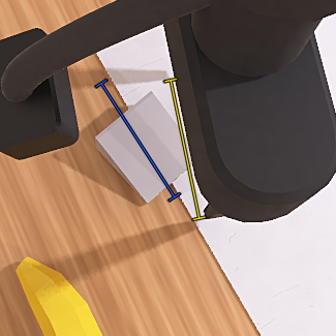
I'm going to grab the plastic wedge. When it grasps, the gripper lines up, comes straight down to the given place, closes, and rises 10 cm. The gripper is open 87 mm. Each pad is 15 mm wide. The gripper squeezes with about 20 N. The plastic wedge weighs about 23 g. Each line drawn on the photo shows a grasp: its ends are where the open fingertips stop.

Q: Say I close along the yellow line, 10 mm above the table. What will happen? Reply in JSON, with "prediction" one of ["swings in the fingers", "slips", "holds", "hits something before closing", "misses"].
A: {"prediction": "slips"}
